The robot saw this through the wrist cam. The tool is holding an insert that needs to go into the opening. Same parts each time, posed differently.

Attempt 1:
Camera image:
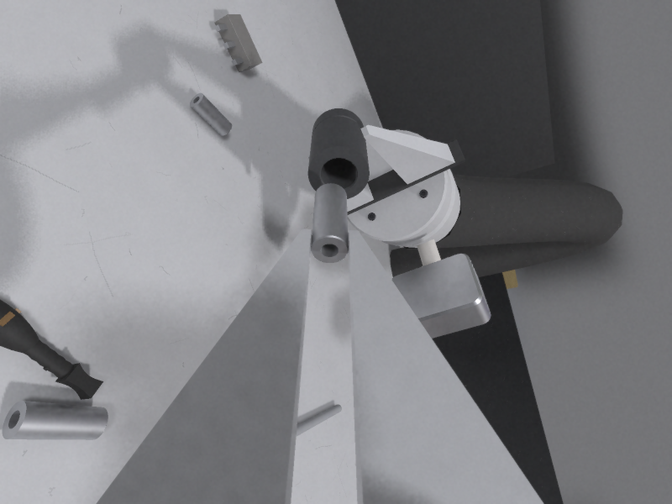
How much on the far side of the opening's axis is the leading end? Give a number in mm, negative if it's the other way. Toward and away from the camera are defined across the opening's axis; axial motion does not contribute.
3.9
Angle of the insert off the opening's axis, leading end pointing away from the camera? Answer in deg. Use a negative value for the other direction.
0.0
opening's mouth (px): (338,174)
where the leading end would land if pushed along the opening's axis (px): (331,184)

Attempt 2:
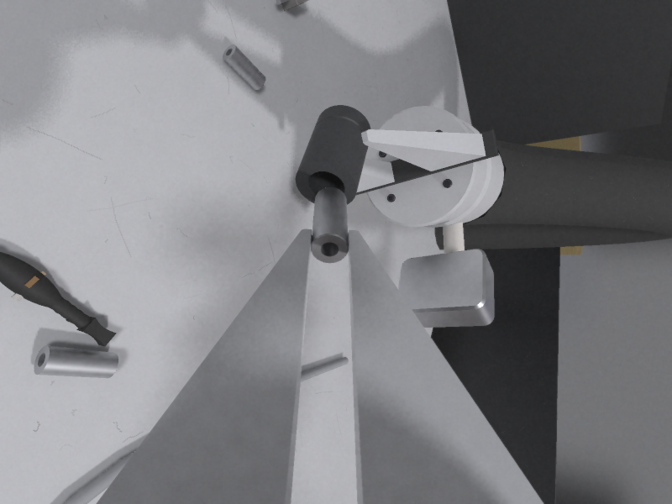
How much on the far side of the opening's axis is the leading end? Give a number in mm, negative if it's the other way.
2.8
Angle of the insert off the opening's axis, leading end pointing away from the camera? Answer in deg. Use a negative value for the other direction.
18.7
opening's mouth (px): (325,186)
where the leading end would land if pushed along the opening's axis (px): (332,194)

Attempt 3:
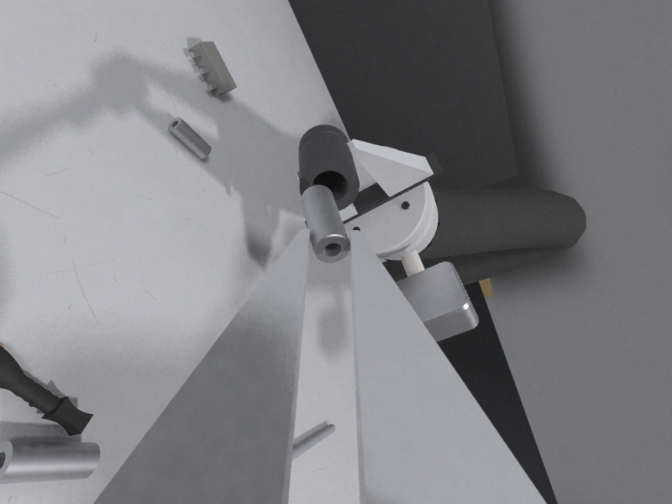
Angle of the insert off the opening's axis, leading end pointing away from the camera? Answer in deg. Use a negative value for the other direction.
-2.4
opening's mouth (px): (329,187)
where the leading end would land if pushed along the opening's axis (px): (316,188)

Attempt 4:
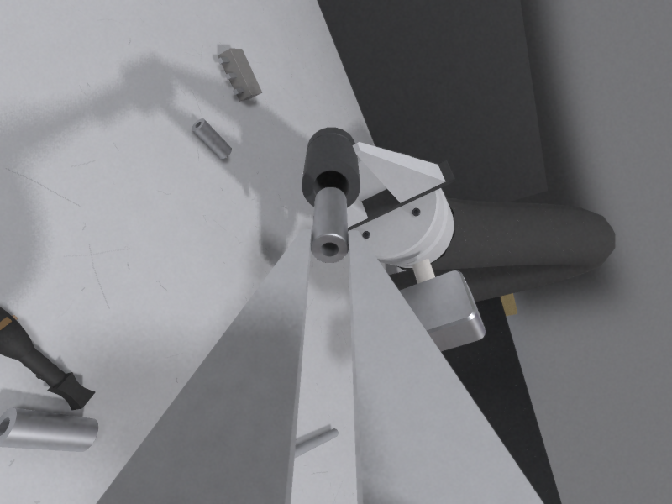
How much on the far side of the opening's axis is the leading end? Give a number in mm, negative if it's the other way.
0.0
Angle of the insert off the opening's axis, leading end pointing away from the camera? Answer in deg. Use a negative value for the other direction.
0.0
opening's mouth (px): (331,187)
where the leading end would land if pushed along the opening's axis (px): (331,187)

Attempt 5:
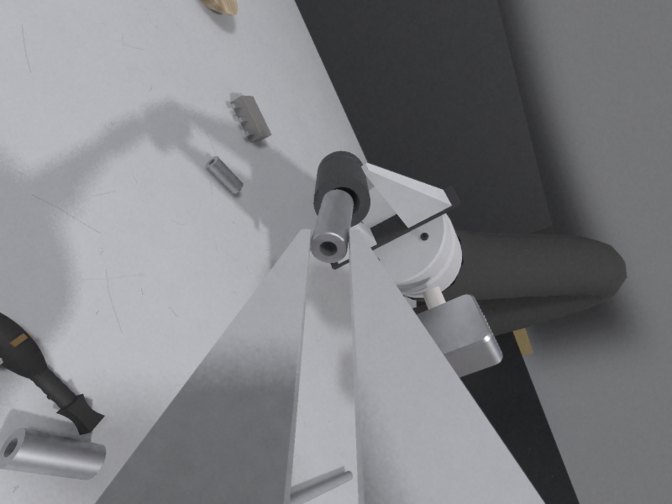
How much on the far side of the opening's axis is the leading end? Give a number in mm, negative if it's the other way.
-4.6
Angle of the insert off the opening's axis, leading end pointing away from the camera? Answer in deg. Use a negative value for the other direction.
-4.4
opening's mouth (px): (342,203)
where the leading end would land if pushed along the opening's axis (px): (337,192)

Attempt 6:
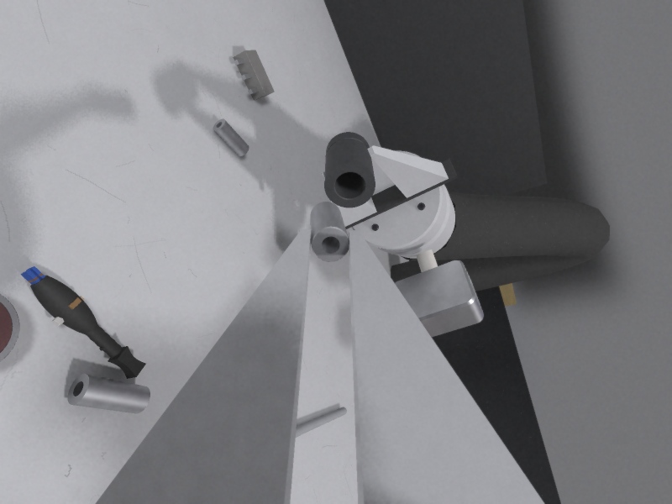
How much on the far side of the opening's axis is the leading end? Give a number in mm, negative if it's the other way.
-4.6
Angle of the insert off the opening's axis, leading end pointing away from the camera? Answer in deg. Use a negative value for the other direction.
16.9
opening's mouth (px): (349,186)
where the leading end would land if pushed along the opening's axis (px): (327,176)

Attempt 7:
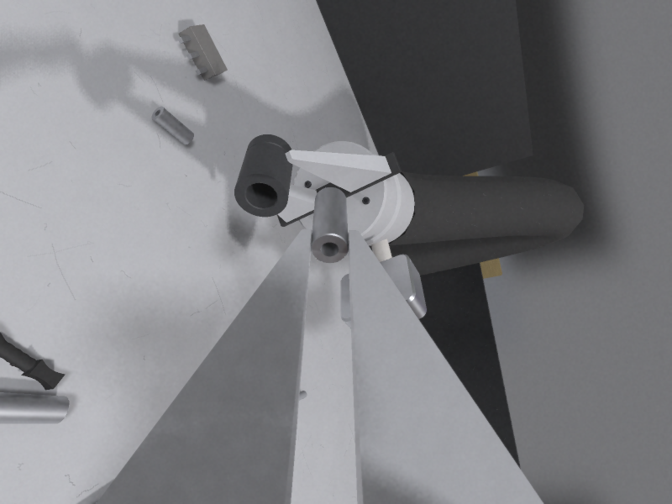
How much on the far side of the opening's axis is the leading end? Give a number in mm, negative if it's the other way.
-17.4
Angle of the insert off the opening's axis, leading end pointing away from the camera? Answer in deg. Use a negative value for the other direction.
6.5
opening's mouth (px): (261,196)
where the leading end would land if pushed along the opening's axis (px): (330,170)

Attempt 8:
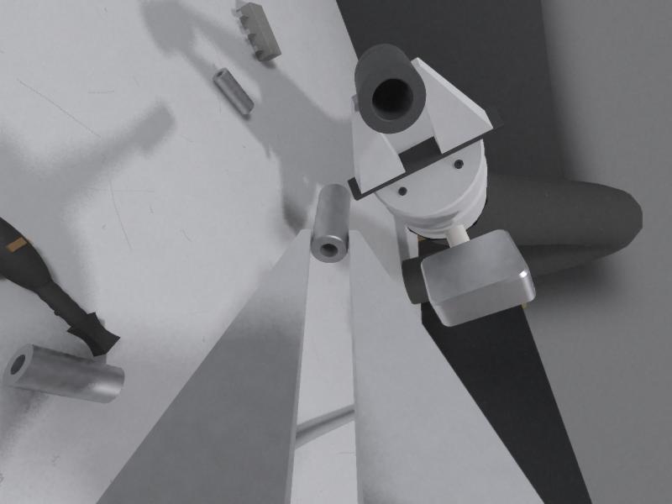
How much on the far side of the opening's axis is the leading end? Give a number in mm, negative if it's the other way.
25.1
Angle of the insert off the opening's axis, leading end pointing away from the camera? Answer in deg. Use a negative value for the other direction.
-3.4
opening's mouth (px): (391,100)
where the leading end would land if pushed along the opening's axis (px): (334,180)
